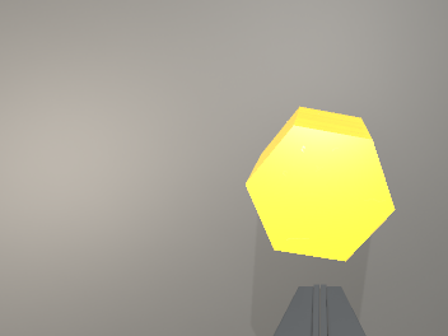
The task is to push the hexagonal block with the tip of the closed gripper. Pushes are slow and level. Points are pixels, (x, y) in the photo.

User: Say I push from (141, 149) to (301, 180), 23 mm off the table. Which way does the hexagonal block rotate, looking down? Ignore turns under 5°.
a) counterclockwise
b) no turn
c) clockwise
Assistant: b
